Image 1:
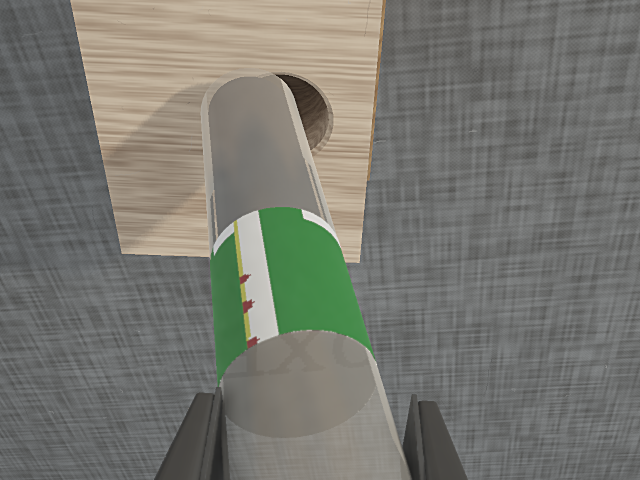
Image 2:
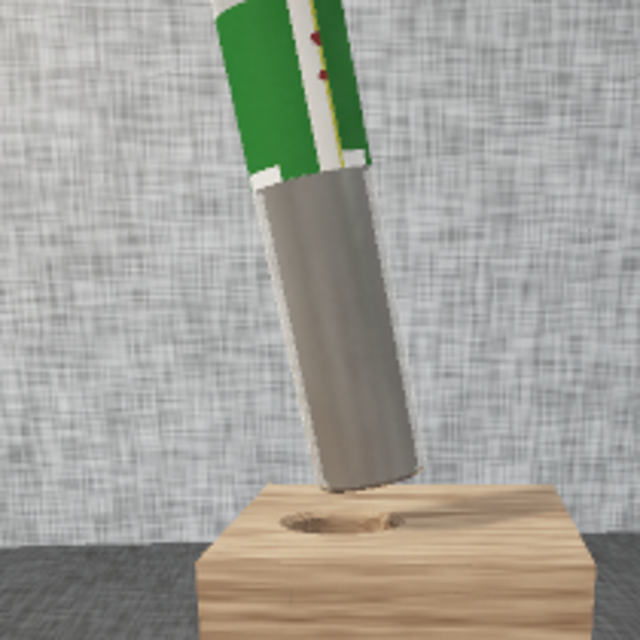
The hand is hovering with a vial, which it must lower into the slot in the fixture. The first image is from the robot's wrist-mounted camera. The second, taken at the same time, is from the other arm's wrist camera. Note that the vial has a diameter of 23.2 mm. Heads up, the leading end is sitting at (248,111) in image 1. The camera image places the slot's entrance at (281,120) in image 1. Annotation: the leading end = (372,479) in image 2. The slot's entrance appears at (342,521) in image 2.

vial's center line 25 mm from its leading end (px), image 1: (258,164)
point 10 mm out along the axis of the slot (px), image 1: (278,139)
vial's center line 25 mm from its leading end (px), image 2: (348,357)
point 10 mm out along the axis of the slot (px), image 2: (341,475)
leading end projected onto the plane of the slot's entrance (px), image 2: (373,529)
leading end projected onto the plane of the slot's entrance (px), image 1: (252,91)

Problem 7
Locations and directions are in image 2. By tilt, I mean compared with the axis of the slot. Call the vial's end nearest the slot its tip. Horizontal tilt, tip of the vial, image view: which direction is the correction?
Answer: Left

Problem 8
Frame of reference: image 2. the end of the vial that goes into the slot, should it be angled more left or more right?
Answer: left

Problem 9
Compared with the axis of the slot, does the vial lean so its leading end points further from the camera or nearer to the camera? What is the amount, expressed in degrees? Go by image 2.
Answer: 0°

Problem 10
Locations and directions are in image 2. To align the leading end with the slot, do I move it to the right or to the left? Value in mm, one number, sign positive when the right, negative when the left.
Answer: -6.6

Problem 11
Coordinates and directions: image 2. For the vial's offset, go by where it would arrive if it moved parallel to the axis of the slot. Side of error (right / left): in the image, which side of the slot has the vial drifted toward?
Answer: Right

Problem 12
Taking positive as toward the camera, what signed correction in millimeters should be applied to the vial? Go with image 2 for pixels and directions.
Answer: -8.6 mm

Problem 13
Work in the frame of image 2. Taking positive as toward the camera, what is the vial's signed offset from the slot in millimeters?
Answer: +8.6 mm

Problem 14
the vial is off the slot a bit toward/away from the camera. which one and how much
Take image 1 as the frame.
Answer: toward, 6.6 mm

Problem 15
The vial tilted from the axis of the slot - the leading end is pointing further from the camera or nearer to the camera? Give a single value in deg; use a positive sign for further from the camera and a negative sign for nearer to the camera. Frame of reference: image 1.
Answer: 3

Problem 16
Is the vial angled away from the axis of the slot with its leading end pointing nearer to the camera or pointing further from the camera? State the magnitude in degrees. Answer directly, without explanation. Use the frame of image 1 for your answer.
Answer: 3° further
